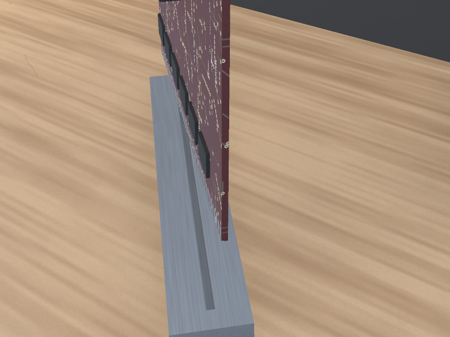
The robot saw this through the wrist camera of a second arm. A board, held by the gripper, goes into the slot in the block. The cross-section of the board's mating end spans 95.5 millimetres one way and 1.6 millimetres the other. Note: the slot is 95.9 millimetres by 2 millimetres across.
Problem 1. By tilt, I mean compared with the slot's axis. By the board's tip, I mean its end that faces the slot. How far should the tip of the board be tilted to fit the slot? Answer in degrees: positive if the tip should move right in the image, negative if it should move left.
+2°

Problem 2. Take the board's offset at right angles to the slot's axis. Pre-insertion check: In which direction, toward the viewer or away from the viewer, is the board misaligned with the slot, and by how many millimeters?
Away from the viewer, 3 mm

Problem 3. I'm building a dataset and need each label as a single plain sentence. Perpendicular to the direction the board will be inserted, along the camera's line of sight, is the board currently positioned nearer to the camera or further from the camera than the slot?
It is positioned further from the camera.

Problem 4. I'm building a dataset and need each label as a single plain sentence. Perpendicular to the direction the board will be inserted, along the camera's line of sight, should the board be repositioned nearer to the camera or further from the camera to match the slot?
It should be repositioned nearer to the camera.

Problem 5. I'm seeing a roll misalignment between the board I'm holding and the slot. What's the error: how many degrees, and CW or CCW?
6° CCW

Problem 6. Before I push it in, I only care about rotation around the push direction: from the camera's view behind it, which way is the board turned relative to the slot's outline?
Counterclockwise

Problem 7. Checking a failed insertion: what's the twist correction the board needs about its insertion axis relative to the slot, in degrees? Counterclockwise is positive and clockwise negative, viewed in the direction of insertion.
-6°
